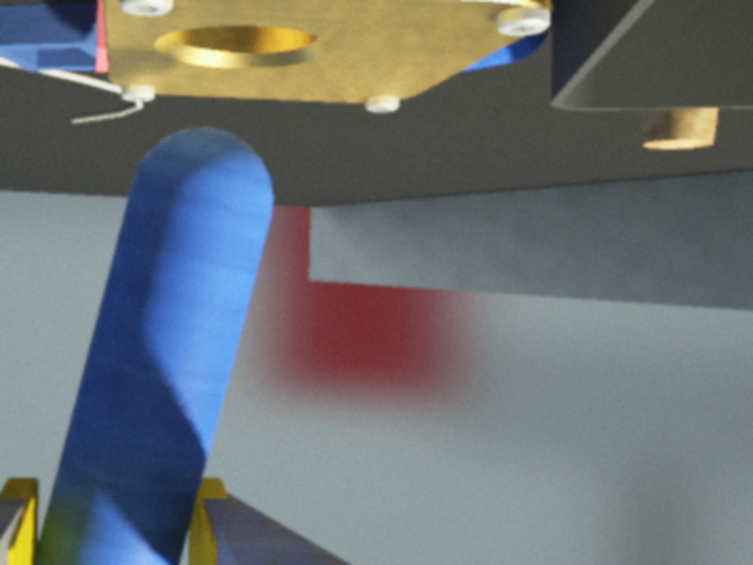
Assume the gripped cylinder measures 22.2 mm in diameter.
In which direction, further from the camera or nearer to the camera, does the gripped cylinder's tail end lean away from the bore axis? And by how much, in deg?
0 deg
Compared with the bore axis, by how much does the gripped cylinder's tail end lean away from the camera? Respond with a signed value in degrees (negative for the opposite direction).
0
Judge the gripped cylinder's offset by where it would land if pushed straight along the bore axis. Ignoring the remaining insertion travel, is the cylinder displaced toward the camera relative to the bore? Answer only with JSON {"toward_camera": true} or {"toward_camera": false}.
{"toward_camera": false}
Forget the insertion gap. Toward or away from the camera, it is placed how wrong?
Too far away from the camera
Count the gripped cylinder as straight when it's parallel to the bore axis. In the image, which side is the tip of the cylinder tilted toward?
Right
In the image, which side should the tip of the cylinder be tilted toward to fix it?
Left
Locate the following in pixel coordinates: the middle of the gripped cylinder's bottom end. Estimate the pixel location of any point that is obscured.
(219,131)
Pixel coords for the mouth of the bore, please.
(242,48)
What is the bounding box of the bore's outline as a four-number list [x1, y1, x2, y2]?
[168, 29, 317, 65]
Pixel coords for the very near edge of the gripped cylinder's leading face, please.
(219,129)
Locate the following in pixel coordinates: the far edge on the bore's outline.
(241,65)
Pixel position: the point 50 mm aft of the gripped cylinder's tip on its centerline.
(138,441)
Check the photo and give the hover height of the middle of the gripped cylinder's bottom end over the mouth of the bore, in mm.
12.4 mm
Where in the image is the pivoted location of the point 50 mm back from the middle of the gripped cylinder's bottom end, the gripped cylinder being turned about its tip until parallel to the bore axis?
(211,452)
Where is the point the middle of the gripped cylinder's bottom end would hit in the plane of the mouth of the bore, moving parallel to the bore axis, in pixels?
(221,52)
